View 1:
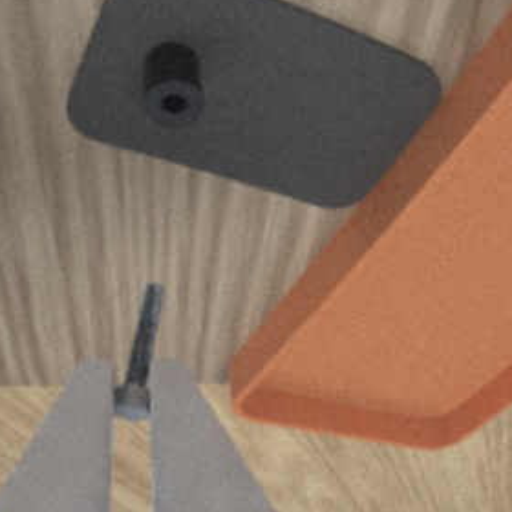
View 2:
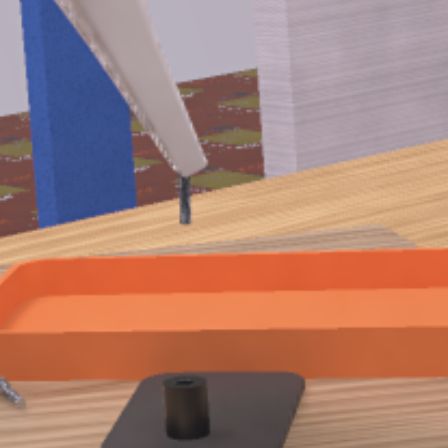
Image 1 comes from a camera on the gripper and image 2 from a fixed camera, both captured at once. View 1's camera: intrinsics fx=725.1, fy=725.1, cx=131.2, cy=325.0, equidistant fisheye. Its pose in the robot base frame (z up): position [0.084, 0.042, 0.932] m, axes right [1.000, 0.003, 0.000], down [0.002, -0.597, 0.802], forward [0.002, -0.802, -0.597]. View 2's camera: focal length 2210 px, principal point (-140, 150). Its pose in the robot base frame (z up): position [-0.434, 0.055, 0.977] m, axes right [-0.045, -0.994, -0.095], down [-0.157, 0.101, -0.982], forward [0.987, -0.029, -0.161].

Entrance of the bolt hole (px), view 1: (174, 105)
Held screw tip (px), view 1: (154, 288)
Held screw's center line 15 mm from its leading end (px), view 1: (137, 376)
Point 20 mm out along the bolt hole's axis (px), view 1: (179, 178)
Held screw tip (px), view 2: (185, 223)
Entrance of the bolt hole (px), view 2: (184, 381)
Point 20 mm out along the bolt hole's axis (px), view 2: (178, 303)
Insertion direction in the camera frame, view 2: [0.09, 0.98, 0.16]
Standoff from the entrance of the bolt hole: 4.10 cm
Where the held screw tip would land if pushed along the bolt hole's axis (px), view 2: (197, 385)
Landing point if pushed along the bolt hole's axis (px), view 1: (149, 115)
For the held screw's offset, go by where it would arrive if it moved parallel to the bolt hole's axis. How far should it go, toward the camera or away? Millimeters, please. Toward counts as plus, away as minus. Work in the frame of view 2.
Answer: -3.9 mm
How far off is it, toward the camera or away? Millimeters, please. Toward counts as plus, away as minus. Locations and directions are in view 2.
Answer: +3.9 mm
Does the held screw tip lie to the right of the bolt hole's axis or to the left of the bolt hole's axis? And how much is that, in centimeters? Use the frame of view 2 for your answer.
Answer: 0.31 cm right
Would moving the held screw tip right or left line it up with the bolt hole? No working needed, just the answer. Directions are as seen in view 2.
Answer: Left
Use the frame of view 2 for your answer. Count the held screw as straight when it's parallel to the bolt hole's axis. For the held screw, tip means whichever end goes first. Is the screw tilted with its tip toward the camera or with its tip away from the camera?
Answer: It's tilted 9.7° with its tip away from the camera.
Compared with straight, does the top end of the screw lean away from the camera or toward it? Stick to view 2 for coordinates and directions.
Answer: toward
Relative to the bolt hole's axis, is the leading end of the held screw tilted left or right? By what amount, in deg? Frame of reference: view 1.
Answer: 10.0 deg right
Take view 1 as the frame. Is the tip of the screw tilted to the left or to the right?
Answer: The tip is tilted to the right.
